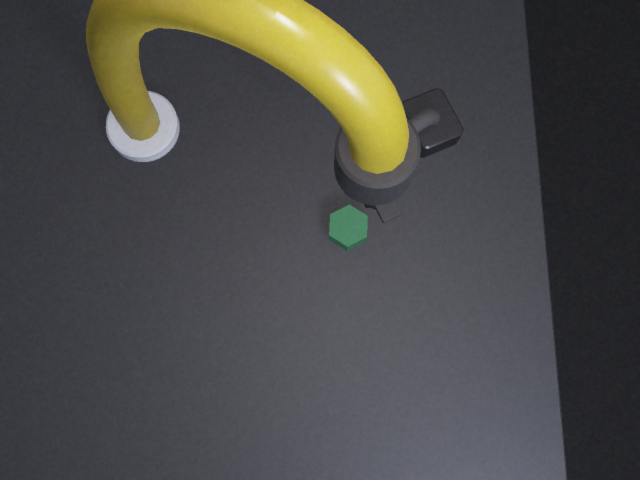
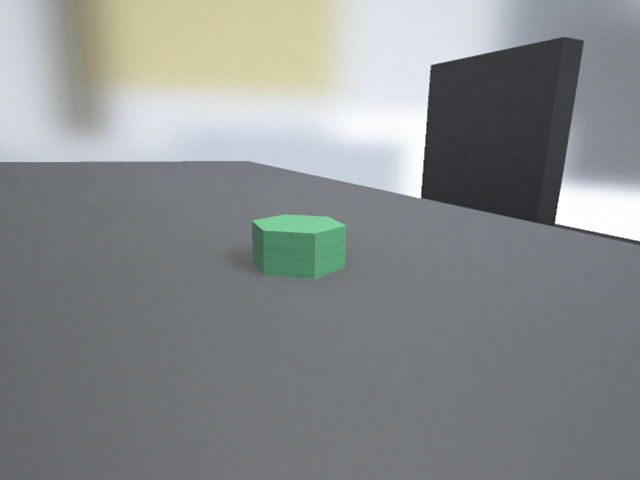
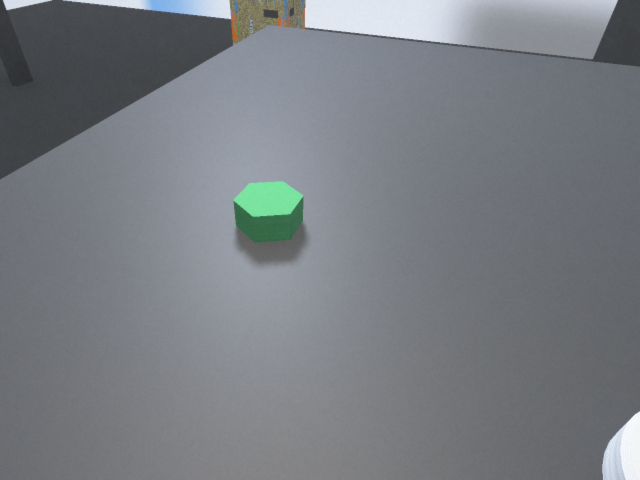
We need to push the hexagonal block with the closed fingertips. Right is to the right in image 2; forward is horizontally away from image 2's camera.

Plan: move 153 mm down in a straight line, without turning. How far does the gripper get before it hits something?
About 135 mm
